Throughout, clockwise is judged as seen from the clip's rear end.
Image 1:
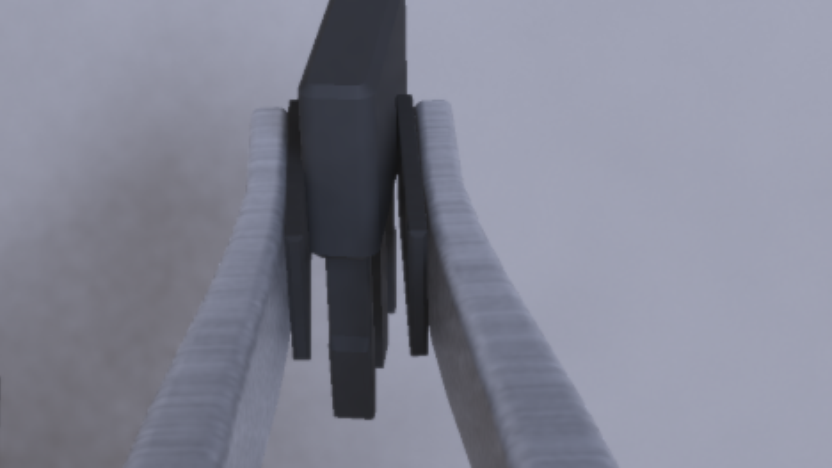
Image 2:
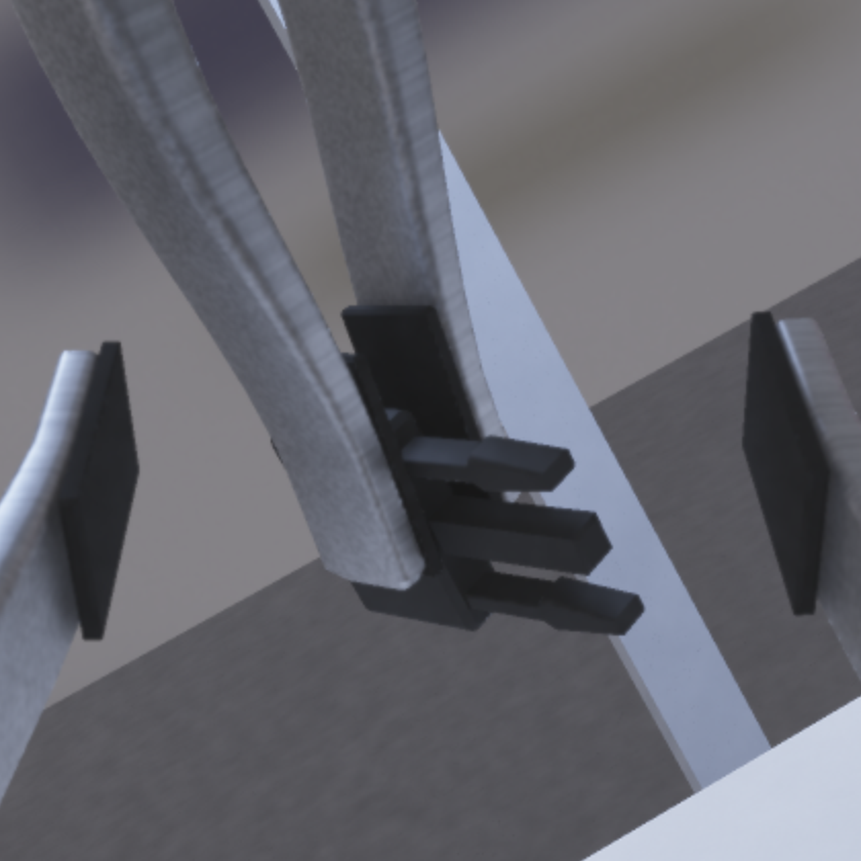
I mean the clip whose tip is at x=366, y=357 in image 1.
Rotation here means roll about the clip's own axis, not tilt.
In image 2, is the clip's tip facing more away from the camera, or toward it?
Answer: toward
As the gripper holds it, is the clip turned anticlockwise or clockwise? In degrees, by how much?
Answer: 9.0° clockwise
